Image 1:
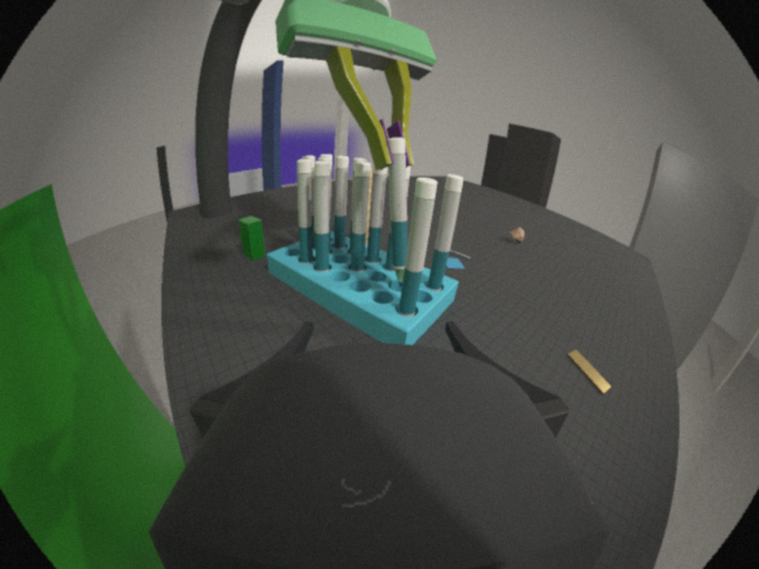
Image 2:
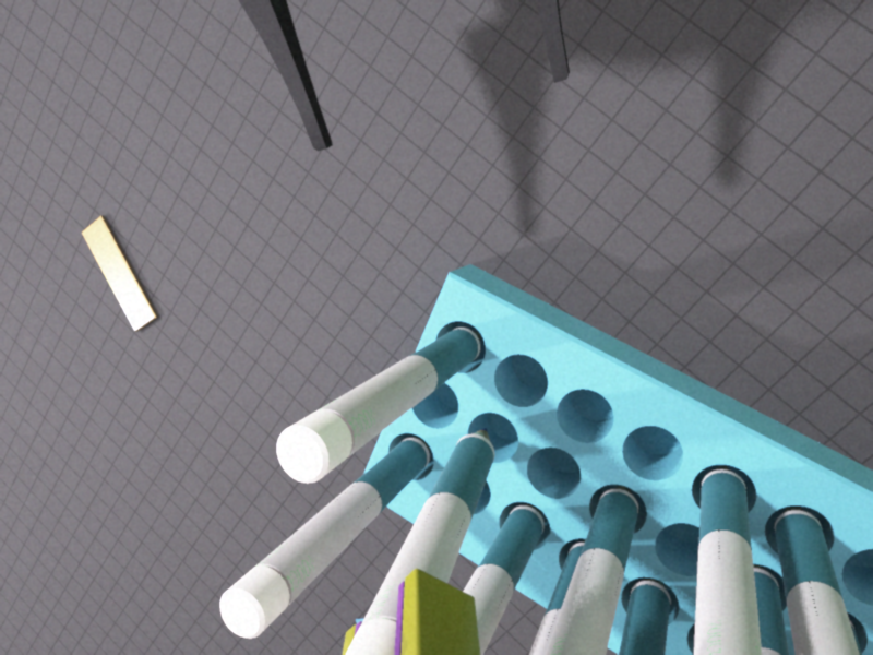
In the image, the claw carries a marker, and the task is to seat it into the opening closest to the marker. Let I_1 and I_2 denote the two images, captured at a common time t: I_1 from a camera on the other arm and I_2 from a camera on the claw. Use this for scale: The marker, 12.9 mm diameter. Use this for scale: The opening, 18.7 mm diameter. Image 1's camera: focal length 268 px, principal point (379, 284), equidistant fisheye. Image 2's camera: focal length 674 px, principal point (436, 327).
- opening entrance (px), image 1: (398, 285)
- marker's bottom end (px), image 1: (400, 286)
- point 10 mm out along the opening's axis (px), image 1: (399, 276)
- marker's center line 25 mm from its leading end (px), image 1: (399, 259)
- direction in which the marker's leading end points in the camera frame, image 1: [0.05, 0.87, 0.48]
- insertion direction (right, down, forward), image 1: [-0.08, 0.84, 0.53]
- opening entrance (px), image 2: (492, 437)
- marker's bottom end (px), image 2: (485, 429)
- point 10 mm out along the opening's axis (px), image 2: (483, 448)
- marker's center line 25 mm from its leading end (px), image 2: (471, 460)
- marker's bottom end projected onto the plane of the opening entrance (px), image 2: (487, 427)
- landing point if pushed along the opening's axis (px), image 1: (400, 288)

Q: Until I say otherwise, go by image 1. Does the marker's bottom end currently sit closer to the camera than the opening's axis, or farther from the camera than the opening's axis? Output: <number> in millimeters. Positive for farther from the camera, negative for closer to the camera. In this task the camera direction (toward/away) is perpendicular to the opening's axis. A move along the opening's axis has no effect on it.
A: -4

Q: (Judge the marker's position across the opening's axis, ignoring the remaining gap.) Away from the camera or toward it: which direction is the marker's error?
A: Toward the camera.

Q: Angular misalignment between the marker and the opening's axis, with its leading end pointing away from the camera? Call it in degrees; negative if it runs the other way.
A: -2

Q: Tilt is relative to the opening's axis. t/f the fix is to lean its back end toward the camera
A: true

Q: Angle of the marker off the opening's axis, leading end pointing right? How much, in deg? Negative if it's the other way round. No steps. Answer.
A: 8

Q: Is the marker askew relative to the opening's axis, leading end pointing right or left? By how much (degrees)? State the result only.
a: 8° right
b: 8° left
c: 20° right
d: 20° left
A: a

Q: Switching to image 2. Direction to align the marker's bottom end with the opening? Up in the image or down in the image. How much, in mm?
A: 3 mm down

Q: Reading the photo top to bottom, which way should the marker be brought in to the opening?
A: Toward the bottom

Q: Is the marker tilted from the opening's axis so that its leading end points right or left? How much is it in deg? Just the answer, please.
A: 8° left

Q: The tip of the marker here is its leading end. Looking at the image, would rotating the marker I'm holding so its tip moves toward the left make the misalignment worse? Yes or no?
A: Yes
